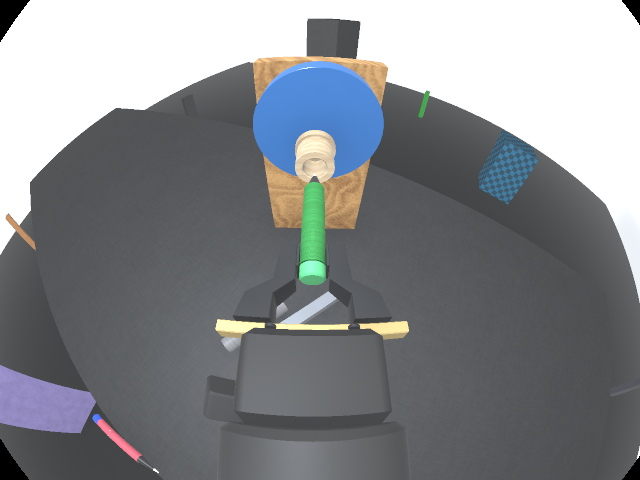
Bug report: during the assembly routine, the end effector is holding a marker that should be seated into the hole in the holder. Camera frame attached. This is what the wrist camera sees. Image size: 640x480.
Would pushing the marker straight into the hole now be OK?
Yes. It's lined up and straight, so slide it straight in.

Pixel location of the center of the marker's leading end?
x=314, y=174

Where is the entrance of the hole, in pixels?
x=314, y=168

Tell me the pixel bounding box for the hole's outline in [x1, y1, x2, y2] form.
[302, 158, 327, 177]

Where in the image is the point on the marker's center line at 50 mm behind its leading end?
x=313, y=225

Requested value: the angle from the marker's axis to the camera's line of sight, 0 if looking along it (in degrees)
39 degrees

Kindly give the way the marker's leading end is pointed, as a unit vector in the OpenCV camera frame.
[-0.01, -0.82, 0.58]

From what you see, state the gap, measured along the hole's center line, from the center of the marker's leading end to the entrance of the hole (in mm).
8.4 mm

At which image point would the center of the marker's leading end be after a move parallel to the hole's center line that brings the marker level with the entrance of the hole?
x=314, y=167

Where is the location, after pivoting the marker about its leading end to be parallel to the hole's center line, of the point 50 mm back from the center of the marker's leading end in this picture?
x=313, y=225

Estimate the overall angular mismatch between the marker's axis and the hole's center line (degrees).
0 degrees
